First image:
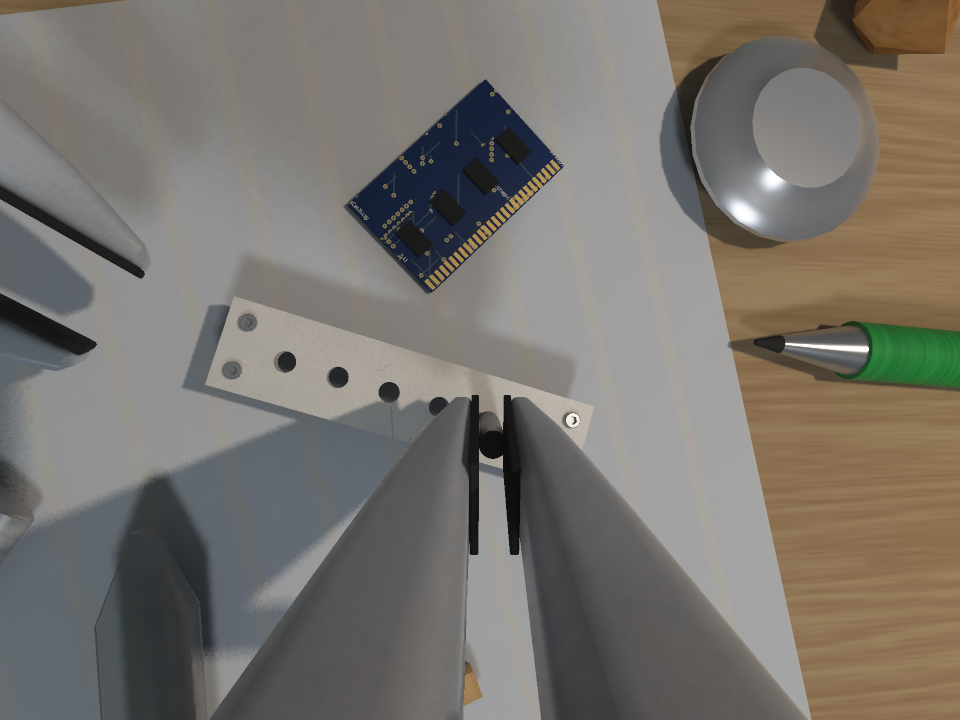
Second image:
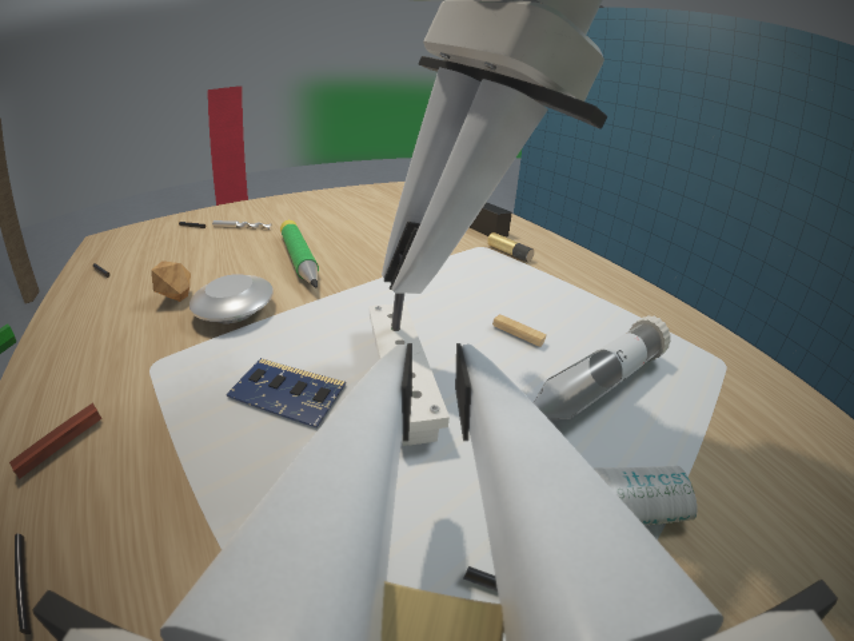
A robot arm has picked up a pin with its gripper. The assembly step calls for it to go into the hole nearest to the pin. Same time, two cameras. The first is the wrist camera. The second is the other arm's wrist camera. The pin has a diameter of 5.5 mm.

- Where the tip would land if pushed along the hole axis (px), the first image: (487, 421)
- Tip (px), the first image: (489, 422)
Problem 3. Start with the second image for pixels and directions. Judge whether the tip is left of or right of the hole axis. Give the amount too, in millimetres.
0.0 mm
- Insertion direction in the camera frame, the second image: [-0.06, 0.84, 0.53]
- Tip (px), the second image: (395, 326)
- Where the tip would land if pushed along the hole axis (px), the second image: (395, 328)
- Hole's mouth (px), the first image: (488, 421)
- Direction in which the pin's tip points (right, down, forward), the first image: [0.00, 0.01, 1.00]
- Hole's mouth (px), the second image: (395, 328)
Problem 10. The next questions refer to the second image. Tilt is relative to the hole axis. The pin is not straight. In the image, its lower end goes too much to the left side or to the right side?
left
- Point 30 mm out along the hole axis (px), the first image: (511, 432)
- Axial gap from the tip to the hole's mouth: 1.8 mm
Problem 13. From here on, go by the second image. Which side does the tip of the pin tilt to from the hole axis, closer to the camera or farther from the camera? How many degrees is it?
Farther, 8°
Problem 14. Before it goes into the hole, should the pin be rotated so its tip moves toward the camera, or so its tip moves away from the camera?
It should be rotated so its tip moves toward the camera.
